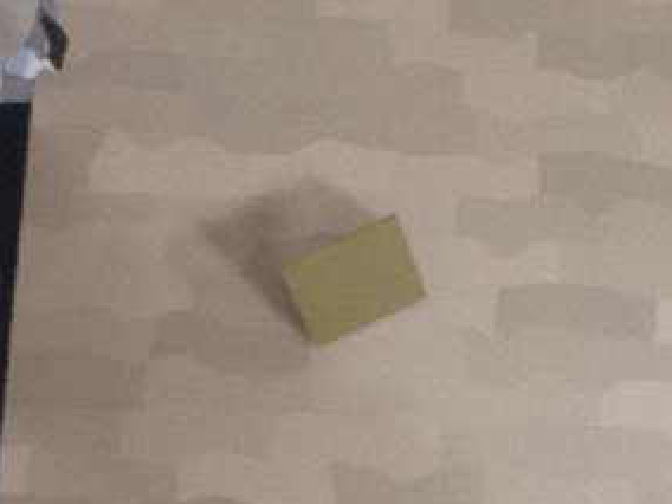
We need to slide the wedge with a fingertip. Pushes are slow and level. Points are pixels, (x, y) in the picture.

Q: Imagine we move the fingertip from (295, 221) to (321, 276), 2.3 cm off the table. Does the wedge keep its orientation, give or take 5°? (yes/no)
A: no
